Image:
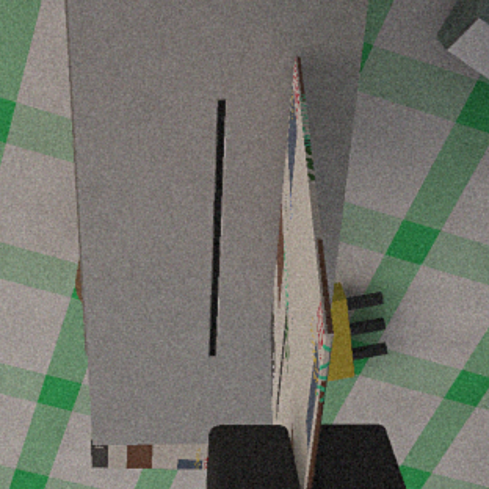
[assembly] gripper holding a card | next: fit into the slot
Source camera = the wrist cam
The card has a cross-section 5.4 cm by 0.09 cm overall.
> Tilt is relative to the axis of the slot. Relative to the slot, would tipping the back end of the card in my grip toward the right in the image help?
Yes
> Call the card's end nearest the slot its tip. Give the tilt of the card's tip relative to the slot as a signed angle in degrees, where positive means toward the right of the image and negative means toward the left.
+6°
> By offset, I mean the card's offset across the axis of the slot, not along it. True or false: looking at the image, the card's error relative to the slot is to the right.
True
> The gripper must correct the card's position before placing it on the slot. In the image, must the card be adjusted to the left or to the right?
To the left
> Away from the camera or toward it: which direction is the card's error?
Toward the camera.
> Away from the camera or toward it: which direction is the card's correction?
Away from the camera.
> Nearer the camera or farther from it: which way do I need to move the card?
Farther from it.
